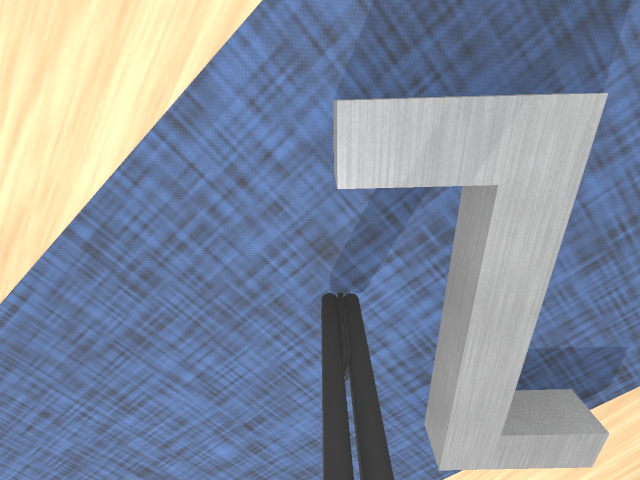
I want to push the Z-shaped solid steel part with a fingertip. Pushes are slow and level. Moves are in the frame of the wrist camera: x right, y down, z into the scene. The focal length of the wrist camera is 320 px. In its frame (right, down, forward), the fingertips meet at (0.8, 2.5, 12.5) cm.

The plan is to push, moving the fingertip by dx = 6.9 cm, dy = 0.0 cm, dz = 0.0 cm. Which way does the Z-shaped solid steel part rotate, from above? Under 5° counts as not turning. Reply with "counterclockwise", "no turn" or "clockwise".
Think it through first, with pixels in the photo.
The push goes from (339, 304) to (516, 305).
In the photo, it goes mostly right.
The center of mass is at (484, 315). Projected to the push's height, it's at (478, 306).
The push's line passes through the center of mass.
Pushing right, through the center of mass, slides it with almost no turn.
Answer: no turn

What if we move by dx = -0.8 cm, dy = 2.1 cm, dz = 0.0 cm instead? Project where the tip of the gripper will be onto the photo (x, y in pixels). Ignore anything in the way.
(320, 358)

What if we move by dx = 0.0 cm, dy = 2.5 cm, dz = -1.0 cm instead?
(341, 381)

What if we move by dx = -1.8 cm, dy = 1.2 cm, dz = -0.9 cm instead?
(290, 343)
